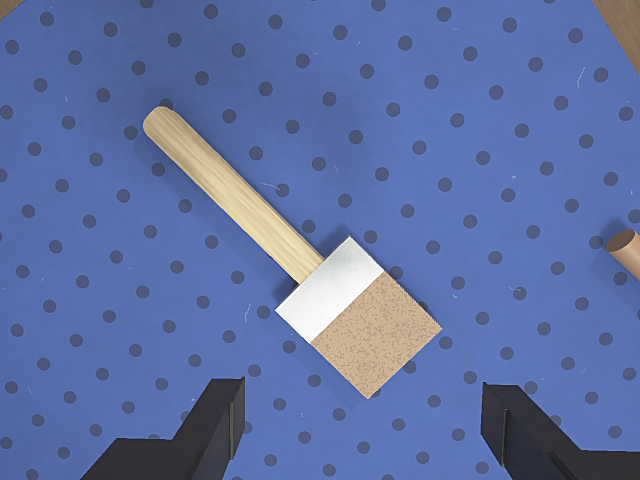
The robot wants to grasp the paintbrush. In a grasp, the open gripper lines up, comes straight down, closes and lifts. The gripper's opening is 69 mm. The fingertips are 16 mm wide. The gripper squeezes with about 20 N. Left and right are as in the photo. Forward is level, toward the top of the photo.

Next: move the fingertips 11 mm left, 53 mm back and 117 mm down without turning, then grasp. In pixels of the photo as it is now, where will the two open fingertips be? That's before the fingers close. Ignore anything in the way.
(266, 396) and (388, 399)

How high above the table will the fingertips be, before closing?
5 mm

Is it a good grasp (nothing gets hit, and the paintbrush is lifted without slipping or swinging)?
No
